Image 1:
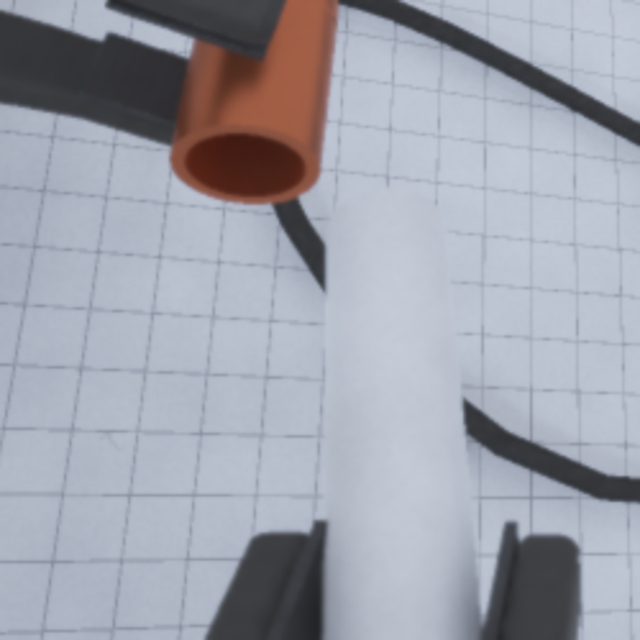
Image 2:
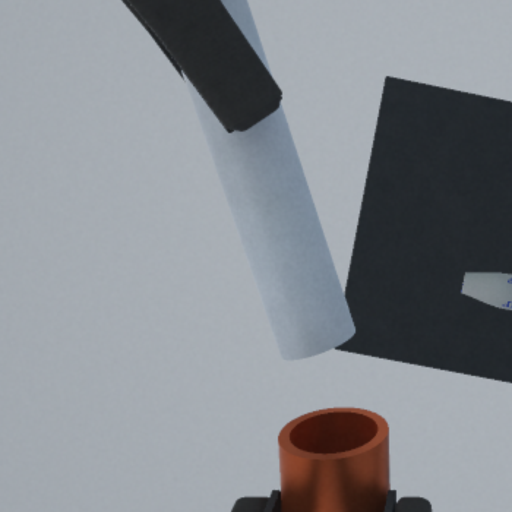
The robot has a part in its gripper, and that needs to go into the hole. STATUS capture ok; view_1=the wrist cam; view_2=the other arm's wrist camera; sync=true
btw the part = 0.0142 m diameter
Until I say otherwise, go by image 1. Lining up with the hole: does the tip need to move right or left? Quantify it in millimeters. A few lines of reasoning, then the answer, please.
Tip at (386, 231), hole at (246, 166)
Gap along the axis ≈ 9.1 mm
Pushed straight in, it lands at (391, 168)
Its miss has a component of 144.8 px right
Scale that way ≈ 8.3 px/mm
Offset = 144.8 / 8.3 = 17.4 mm
=> Left, 17.4 mm

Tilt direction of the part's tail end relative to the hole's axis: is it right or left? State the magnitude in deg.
Right, 4 degrees

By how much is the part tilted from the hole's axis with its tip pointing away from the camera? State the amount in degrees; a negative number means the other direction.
15

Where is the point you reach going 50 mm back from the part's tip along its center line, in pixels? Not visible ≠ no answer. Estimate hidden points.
(402, 613)

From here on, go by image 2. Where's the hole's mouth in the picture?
(334, 431)

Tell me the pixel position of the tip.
(318, 342)

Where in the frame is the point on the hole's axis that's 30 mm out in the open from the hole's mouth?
(327, 255)

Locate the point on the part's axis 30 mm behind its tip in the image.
(266, 188)

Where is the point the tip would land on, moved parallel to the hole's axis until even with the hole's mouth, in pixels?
(320, 388)

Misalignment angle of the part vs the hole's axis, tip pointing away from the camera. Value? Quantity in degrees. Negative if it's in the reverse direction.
-4

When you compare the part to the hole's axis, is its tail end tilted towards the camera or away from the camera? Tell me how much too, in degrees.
Away, 4 degrees
